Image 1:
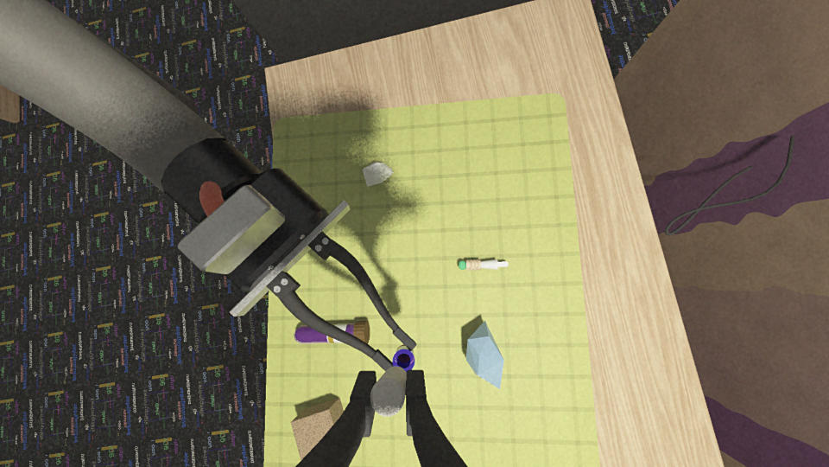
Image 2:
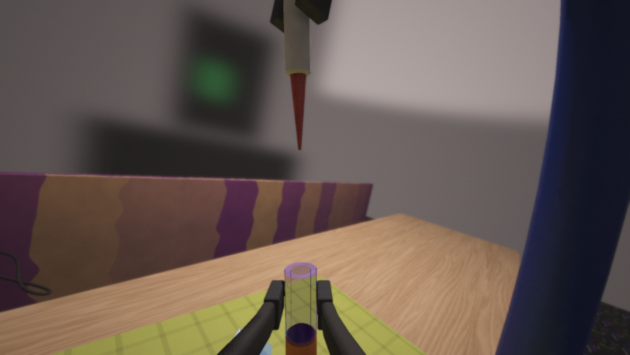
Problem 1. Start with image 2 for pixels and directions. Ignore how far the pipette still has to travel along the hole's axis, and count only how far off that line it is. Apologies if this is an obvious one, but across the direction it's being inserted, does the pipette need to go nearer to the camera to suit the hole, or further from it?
further
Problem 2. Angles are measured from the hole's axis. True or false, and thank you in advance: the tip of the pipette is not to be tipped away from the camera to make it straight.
True
